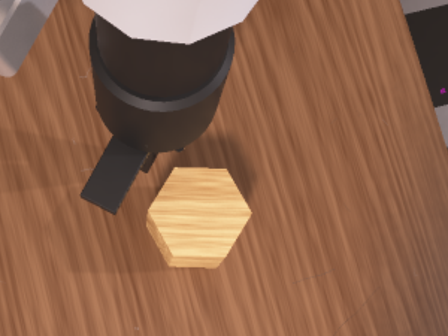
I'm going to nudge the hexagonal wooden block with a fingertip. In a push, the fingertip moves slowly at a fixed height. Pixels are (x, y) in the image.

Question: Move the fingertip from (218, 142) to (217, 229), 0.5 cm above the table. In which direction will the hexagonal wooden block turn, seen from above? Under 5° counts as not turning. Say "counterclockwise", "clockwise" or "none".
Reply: clockwise
